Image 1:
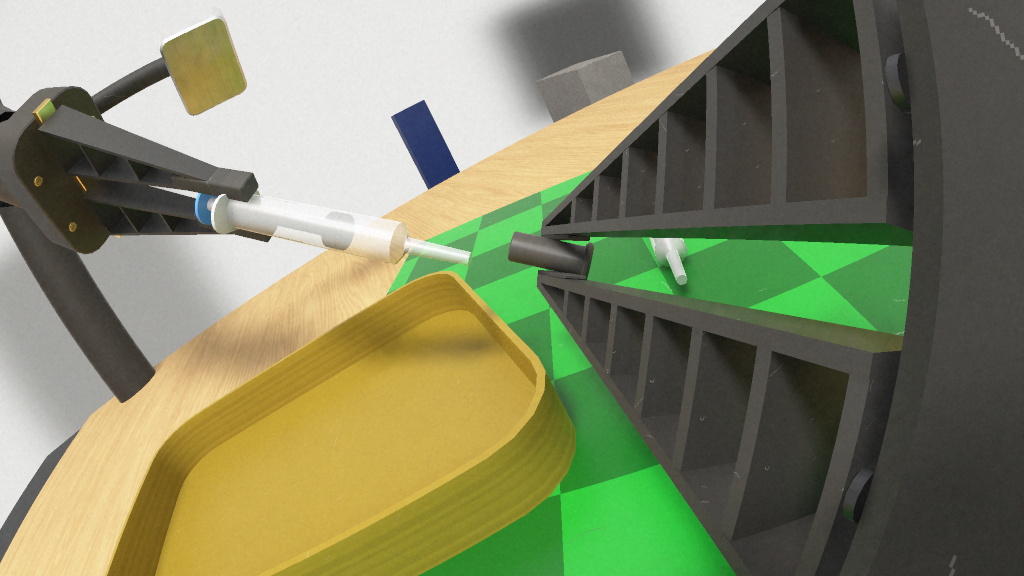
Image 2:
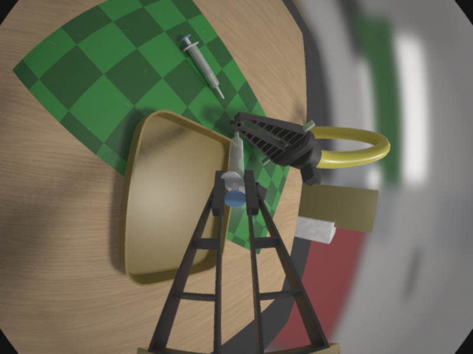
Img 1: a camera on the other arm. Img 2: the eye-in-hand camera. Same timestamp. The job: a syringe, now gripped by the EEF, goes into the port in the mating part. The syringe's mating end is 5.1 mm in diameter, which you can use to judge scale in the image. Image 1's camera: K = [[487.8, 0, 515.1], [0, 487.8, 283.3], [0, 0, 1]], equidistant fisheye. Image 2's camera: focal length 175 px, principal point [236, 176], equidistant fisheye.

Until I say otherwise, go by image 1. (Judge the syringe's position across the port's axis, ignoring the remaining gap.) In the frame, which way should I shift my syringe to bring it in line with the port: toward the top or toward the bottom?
top
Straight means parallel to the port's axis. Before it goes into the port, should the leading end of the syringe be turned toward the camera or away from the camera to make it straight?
away
